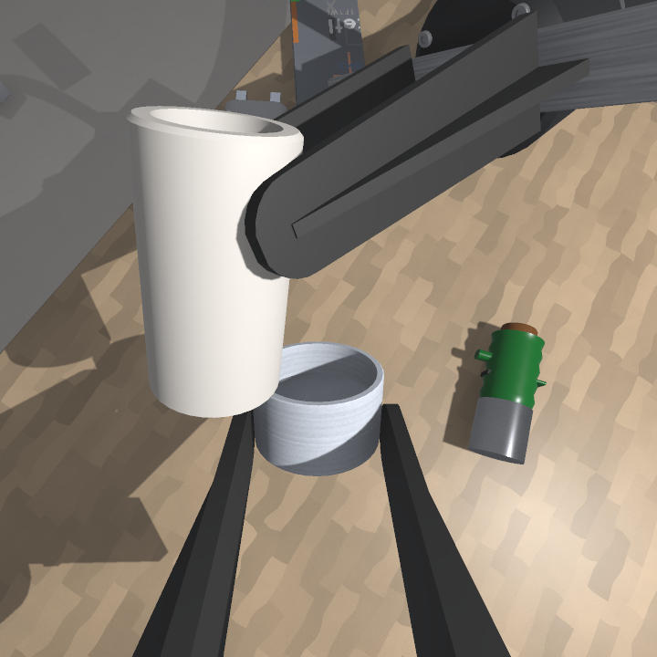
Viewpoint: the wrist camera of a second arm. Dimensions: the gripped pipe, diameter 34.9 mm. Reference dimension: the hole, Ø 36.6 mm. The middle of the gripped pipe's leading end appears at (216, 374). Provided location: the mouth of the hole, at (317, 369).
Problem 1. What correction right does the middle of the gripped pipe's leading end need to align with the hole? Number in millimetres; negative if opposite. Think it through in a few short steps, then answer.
Tip at (216, 374), hole at (317, 369)
Gap along the axis ≈ 4.7 mm
Pushed straight in, it lands at (218, 388)
Its miss has a component of 100.4 px left
Scale that way ≈ 3.42 px/mm
Offset = 100.4 / 3.42 = 29.4 mm
Answer: 29.4

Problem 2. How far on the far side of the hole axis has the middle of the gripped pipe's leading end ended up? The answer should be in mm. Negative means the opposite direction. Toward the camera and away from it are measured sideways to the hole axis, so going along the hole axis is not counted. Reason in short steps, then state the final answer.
Tip at (216, 374), hole at (317, 369)
Gap along the axis ≈ 4.7 mm
Pushed straight in, it lands at (218, 388)
Its miss has a component of 13.8 px towards the camera
Scale that way ≈ 1.7 px/mm
Offset = 13.8 / 1.7 = 8.1 mm
Answer: -8.1

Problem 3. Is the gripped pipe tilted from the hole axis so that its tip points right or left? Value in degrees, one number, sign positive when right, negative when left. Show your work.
Tip at (216, 374)
50 mm back along its center line: (218, 193)
If it were straight, that would be at (198, 186)
The difference has a component of 23.1 px right
At about 4.53 px/mm, that's 23.1 / 4.53 = 5.1 mm
Its rear end leans asin(5.1 / 50) = 6° that way, so its tip points left
Answer: -6

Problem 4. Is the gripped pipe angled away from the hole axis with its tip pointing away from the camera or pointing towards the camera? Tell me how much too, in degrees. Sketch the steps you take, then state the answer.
If it were straight, the gripped pipe would be seen about 61° from end-on
It's seen about 52° from end-on
Its rear end leans 61 - 52 = 9° towards the camera, so its tip points away from the camera
Answer: Away, 9°
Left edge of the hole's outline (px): (257, 372)
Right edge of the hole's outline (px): (375, 366)
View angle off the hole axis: 61°
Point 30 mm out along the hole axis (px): (318, 275)
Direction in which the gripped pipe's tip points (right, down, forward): [-0.14, 0.85, 0.51]
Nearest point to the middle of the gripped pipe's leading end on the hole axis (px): (317, 355)
